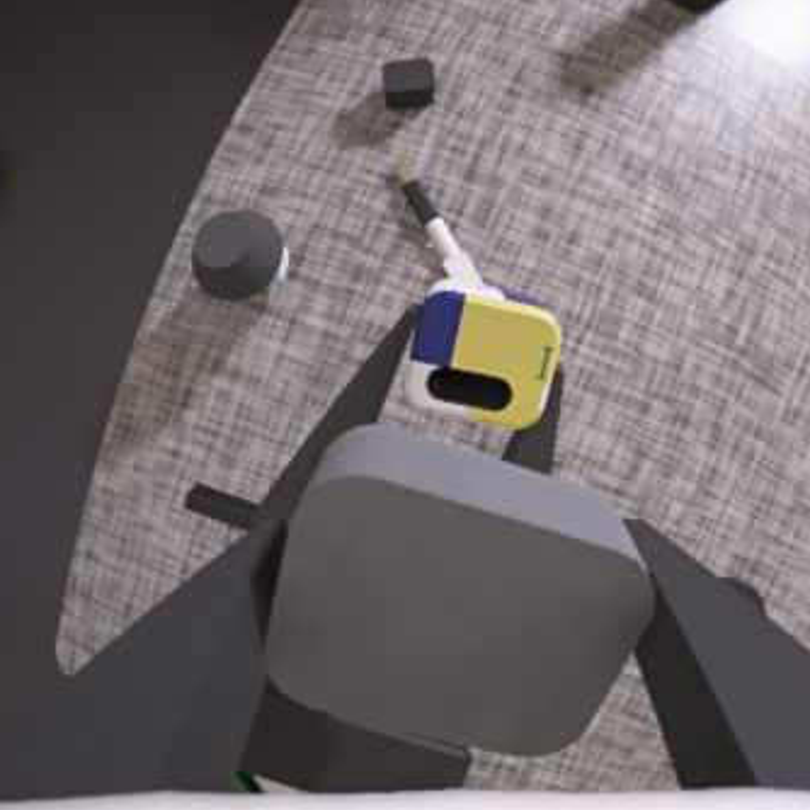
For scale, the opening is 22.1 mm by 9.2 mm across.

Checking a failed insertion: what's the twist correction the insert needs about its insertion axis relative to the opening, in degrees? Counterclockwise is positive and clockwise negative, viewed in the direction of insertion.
6.7°
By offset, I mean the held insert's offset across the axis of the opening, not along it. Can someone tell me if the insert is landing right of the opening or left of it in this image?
It's landing left of it.
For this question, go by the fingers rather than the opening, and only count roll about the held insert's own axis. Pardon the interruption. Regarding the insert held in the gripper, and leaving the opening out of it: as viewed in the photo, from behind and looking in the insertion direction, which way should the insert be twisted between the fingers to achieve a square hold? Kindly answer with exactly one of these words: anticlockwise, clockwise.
anticlockwise
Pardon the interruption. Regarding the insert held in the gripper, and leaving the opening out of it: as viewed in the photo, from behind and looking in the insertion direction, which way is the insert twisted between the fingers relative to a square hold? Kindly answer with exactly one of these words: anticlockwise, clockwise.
clockwise
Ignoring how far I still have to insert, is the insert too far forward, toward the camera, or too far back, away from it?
It's too far back.
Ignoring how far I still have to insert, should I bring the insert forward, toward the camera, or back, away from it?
I should bring it forward.
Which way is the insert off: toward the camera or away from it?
Away from the camera, 8 mm.
